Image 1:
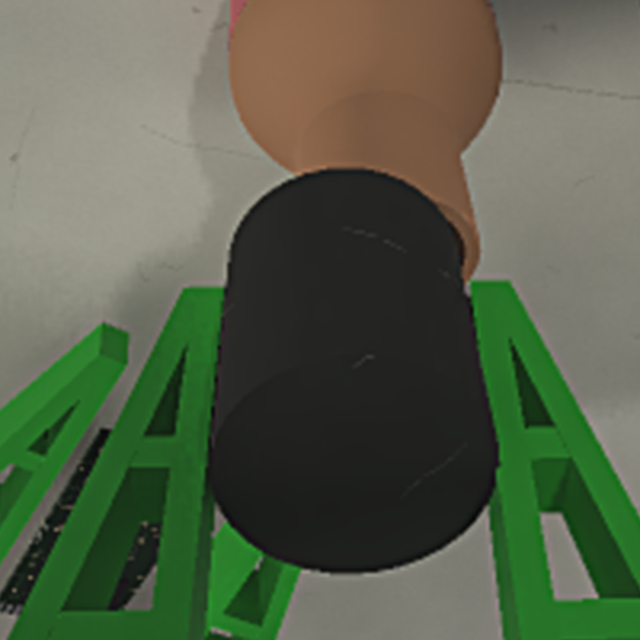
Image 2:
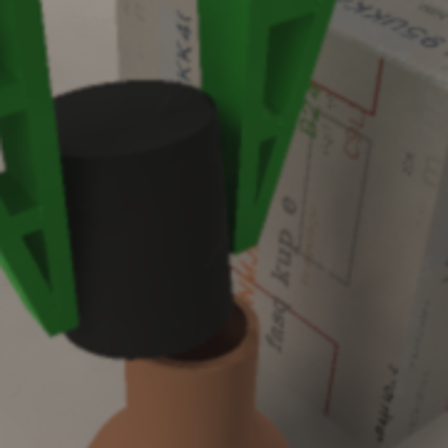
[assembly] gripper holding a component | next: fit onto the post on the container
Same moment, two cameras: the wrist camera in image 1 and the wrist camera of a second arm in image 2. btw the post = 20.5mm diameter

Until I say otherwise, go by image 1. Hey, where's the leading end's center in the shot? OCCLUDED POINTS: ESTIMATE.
(343, 264)

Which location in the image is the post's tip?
(392, 259)

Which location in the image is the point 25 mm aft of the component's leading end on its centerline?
(353, 433)

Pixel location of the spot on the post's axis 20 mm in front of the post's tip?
(412, 406)

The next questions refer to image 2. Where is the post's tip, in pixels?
(191, 323)

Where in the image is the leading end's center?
(147, 310)

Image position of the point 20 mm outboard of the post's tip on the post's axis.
(193, 209)

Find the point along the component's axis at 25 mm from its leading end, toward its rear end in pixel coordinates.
(122, 147)

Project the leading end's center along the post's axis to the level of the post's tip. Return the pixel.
(147, 326)

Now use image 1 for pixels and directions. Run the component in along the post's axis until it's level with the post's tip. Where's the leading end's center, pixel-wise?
(341, 244)

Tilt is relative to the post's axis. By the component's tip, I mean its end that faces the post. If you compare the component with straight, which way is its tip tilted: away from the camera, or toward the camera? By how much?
Away from the camera, 10 degrees

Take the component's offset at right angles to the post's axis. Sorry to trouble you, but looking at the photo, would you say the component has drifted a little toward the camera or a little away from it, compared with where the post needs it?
toward

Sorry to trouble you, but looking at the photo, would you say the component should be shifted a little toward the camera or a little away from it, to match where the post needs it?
away
